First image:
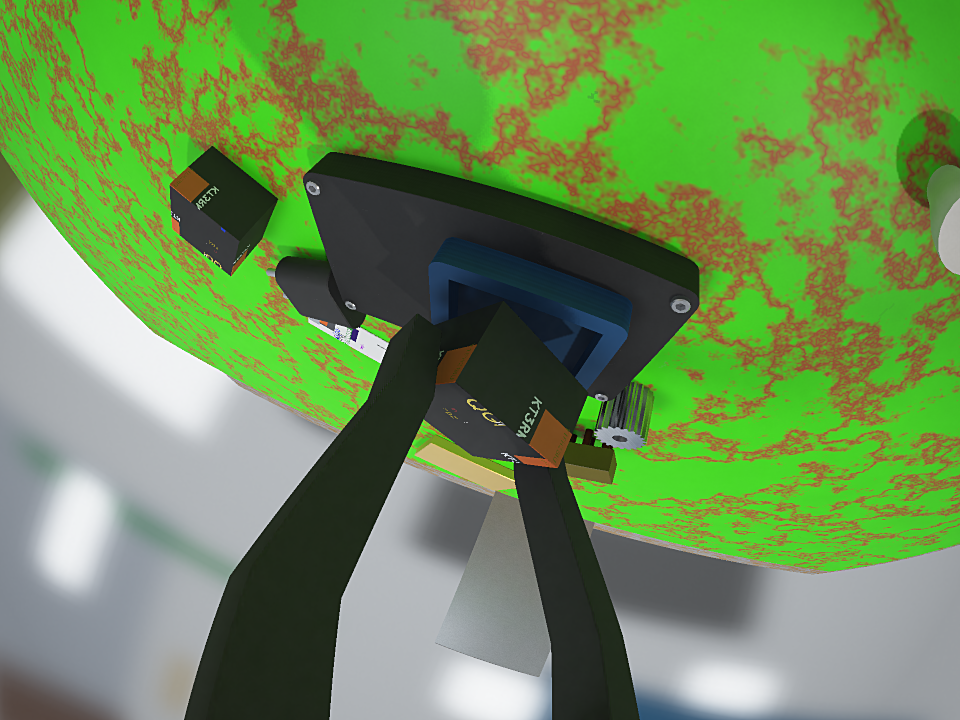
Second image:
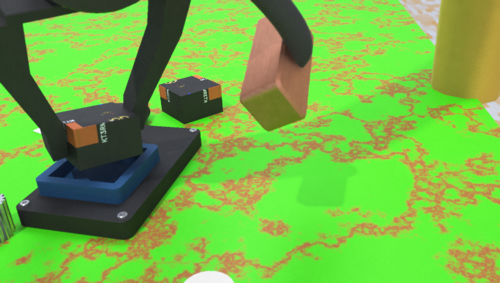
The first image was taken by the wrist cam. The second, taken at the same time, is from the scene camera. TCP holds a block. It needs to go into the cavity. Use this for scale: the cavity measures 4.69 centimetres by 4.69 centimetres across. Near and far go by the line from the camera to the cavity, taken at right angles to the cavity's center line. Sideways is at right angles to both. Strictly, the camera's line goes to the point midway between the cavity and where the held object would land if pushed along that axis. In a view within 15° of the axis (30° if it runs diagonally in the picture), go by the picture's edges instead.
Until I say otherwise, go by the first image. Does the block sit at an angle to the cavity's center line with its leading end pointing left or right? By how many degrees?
6 degrees right
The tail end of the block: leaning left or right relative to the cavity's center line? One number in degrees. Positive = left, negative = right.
6
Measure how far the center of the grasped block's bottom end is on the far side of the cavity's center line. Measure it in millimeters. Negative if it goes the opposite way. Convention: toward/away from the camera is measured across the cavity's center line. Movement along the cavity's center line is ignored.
0
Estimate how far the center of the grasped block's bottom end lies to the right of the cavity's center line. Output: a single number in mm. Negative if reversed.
-2
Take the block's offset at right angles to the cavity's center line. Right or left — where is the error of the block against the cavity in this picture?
Left
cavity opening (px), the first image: [513, 346]
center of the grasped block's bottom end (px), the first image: [503, 358]
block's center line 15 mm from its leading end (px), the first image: [483, 396]
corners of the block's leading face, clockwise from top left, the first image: [426, 327], [503, 300], [588, 392], [503, 397]
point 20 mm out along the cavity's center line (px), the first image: [493, 398]
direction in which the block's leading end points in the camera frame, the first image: [0.45, -0.78, 0.44]
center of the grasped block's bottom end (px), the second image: [100, 152]
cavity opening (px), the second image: [99, 161]
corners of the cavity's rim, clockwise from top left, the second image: [47, 176], [87, 143], [147, 148], [114, 183]
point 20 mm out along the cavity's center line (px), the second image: [94, 134]
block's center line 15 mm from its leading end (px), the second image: [97, 131]
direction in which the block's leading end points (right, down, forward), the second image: [0.02, 0.94, 0.35]
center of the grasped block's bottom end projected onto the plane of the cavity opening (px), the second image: [101, 160]
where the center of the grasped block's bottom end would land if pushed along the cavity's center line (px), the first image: [509, 344]
